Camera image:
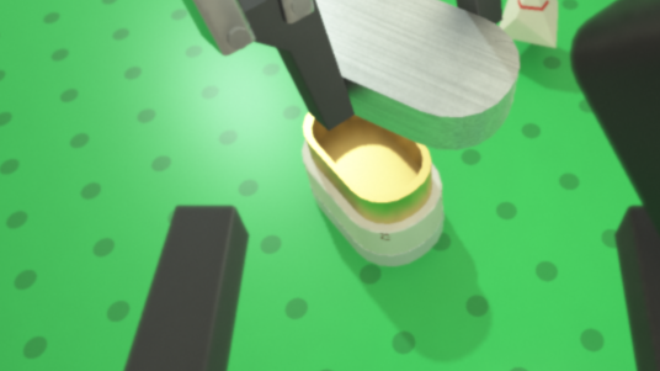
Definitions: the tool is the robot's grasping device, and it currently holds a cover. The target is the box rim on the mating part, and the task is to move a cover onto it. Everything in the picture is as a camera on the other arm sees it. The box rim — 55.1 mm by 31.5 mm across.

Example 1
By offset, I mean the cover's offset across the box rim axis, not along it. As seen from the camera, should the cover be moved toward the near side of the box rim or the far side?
far
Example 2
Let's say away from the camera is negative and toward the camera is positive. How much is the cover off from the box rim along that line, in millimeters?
+27.1 mm
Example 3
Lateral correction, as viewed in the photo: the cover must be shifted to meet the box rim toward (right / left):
Left
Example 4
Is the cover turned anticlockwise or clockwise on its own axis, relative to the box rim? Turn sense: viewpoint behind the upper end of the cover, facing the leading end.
anticlockwise
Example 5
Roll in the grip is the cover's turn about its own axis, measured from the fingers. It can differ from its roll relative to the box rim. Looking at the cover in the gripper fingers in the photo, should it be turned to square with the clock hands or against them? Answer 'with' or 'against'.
with
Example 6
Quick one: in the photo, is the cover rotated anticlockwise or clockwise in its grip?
It's rotated anticlockwise in its grip.
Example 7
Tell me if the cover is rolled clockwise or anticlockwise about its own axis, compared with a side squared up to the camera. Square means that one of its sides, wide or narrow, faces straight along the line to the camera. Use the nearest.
clockwise
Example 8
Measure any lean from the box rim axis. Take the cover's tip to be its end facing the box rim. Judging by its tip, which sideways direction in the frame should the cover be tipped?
Right
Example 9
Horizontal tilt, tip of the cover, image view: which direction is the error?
Left
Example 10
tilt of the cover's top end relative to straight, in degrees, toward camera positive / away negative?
+2°
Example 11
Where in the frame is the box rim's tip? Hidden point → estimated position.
[365, 143]
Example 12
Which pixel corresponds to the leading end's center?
[407, 78]
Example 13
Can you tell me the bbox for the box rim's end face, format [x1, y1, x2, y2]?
[304, 91, 429, 201]
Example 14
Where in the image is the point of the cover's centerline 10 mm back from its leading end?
[407, 53]
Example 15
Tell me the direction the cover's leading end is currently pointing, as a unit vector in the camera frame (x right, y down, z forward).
[-0.03, 0.60, 0.80]
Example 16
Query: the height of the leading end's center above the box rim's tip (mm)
62.2 mm
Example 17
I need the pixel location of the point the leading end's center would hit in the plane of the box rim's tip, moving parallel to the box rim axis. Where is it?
[418, 199]
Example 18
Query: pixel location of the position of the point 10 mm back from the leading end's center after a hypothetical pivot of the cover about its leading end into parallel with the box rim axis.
[404, 52]
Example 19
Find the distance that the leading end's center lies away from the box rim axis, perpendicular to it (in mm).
31.3 mm
